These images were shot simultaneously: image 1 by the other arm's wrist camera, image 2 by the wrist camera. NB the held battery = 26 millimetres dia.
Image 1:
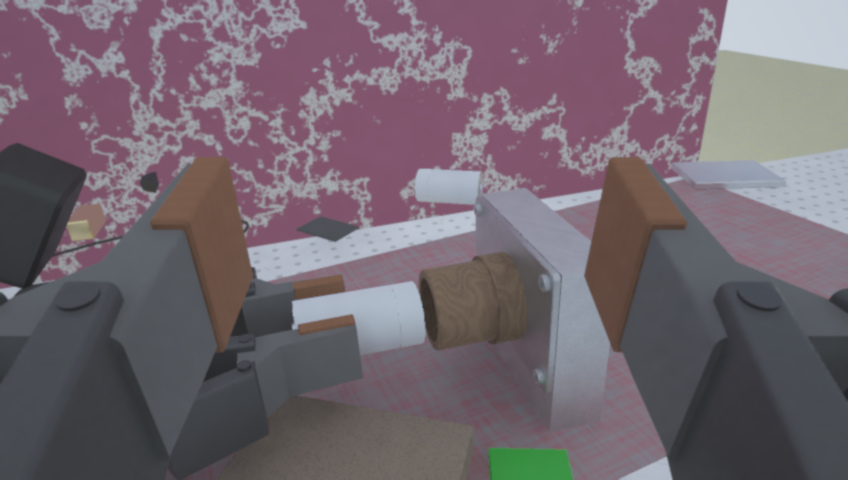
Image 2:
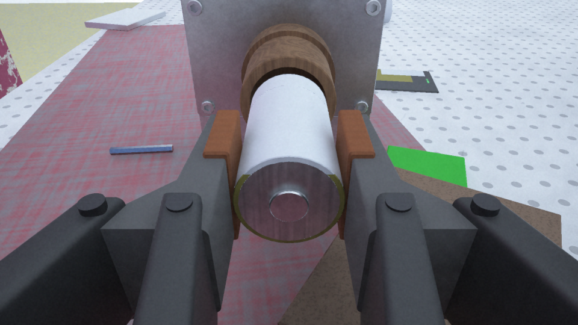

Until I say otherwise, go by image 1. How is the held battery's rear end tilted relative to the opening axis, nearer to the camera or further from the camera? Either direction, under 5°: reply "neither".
neither
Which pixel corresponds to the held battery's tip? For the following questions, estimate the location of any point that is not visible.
[417, 312]
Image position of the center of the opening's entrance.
[428, 309]
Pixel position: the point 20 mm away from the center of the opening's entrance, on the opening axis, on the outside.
[381, 318]
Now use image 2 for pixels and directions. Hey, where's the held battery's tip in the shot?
[288, 110]
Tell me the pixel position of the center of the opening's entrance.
[288, 104]
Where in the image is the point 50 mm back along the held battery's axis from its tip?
[289, 204]
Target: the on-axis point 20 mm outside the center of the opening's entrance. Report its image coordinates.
[288, 132]
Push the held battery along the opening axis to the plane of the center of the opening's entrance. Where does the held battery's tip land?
[288, 104]
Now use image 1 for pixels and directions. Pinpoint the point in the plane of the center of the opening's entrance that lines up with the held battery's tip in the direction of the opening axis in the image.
[428, 310]
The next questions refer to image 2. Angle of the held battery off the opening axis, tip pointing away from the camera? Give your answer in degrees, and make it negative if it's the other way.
0
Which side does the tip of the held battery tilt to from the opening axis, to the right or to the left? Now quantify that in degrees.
0°
